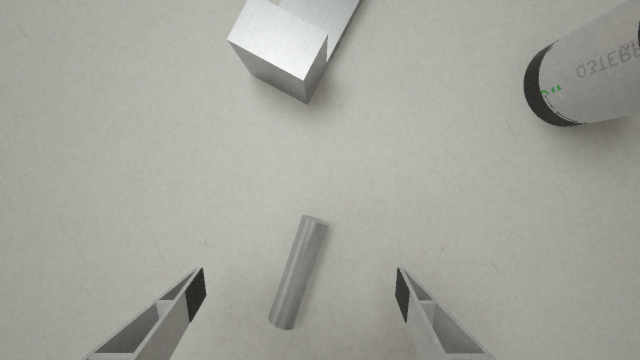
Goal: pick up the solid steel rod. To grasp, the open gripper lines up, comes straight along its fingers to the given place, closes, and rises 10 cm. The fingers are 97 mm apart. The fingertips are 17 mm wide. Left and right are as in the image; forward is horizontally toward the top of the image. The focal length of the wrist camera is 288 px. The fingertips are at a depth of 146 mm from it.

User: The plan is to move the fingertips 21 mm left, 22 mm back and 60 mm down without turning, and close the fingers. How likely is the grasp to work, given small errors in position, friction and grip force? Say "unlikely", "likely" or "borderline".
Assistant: likely

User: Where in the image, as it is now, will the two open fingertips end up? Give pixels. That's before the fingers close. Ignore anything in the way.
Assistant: (210, 280) and (345, 280)

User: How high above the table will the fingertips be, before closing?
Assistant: 7 mm
